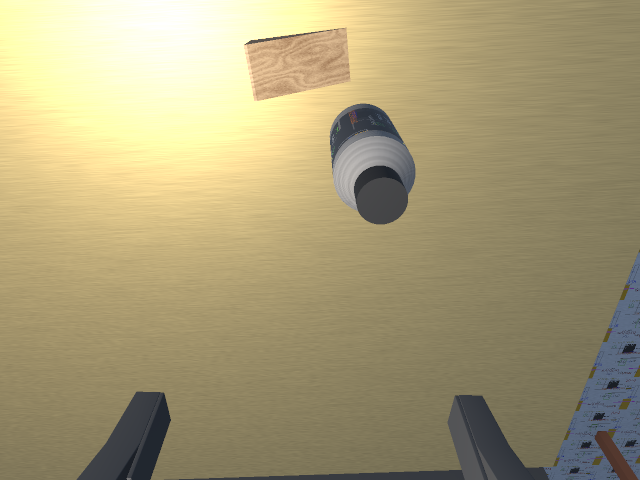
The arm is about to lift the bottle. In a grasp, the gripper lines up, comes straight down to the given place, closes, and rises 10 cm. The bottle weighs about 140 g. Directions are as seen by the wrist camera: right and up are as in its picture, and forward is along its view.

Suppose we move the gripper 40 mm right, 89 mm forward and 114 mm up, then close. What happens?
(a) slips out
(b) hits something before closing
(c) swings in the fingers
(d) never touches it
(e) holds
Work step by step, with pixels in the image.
Open fingertips: (299, 133) and (472, 137)
Their height above the table: 100 mm
Way in: clear.
Between the pads: nothing. They close 8 mm to the side of it.
Answer: d

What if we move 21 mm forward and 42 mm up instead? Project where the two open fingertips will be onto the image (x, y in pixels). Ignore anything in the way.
(187, 274) and (434, 278)

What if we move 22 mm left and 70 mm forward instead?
(173, 350) and (363, 353)

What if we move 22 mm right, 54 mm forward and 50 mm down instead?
(258, 468) and (462, 470)

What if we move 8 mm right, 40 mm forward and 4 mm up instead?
(220, 360) and (439, 362)

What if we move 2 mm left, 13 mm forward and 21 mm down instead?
(175, 449) and (434, 451)

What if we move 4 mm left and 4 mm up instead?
(155, 395) and (437, 398)

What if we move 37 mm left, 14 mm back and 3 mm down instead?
(26, 435) and (342, 437)
